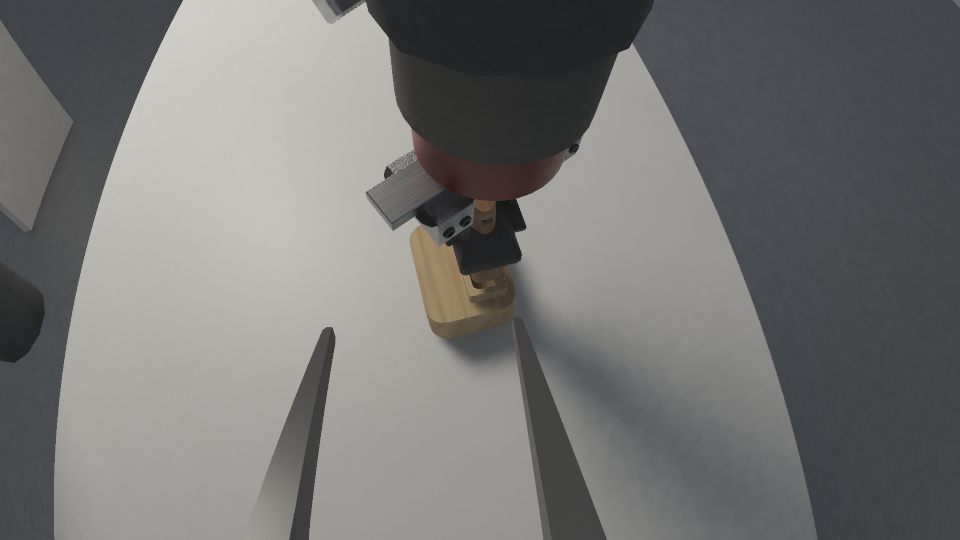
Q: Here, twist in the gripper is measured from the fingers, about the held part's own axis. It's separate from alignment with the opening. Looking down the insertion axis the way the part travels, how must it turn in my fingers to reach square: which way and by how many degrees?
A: Counterclockwise, 24 degrees

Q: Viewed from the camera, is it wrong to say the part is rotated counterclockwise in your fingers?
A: Yes

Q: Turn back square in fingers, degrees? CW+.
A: -24°
